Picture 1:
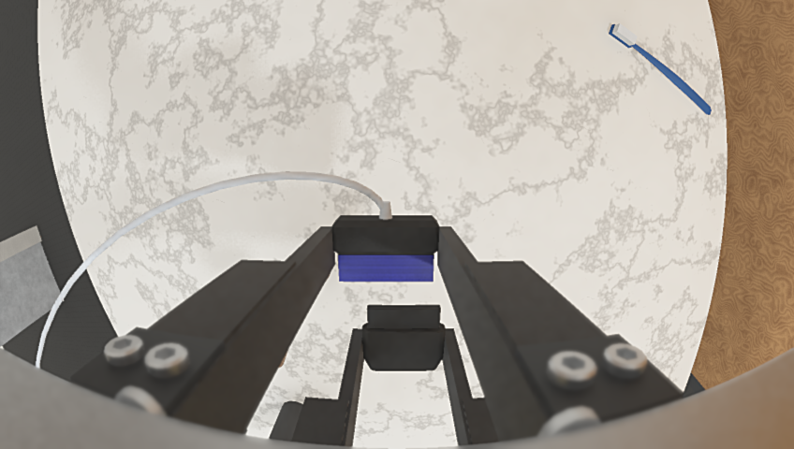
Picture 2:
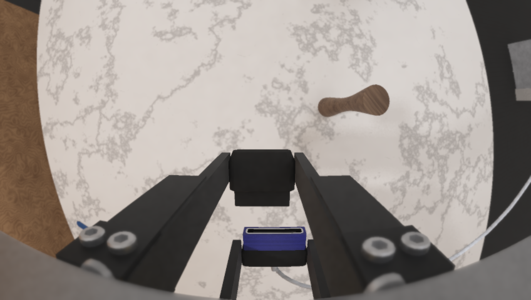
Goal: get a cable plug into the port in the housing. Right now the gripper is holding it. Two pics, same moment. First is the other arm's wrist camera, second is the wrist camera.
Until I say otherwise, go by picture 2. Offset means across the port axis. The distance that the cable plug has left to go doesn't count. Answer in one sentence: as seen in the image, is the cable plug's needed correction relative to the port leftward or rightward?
Its needed correction is rightward.
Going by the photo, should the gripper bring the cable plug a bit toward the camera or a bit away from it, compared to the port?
A bit toward the camera, 3.5 mm.
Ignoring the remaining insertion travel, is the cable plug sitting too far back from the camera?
Yes.
